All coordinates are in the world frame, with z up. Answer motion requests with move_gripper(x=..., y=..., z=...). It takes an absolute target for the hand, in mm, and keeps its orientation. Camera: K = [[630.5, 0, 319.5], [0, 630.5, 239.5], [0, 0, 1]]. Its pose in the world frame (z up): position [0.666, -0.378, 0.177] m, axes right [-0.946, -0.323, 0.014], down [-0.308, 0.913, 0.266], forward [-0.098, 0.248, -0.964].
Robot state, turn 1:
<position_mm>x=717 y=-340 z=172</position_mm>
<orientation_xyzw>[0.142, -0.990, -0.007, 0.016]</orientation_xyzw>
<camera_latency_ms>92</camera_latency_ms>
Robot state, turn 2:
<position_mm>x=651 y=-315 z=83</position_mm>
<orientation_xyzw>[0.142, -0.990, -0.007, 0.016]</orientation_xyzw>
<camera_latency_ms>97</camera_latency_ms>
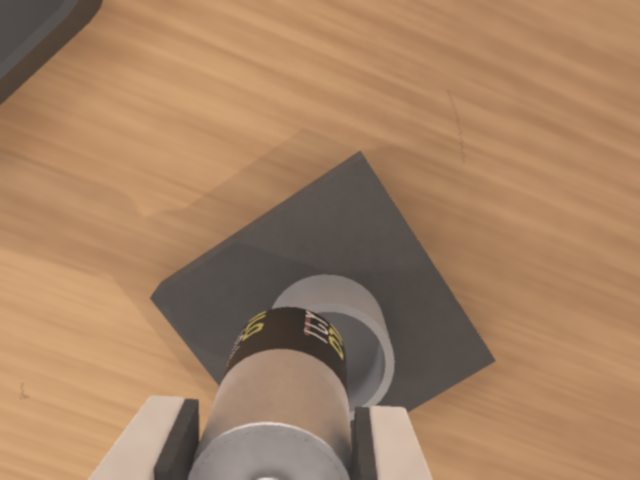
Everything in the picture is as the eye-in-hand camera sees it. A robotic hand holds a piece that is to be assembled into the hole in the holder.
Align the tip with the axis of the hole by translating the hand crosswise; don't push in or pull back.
move_gripper(x=640, y=-312, z=83)

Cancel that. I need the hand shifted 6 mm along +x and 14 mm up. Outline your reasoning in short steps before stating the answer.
Now at x=651 y=-315 z=83
Move by x=6 y=0 z=14
x: 651 + 6 = 657
y: -315 + 0 = -315
z: 83 + 14 = 97
Final answer: move_gripper(x=657, y=-315, z=97)

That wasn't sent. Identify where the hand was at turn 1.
x=717 y=-340 z=172
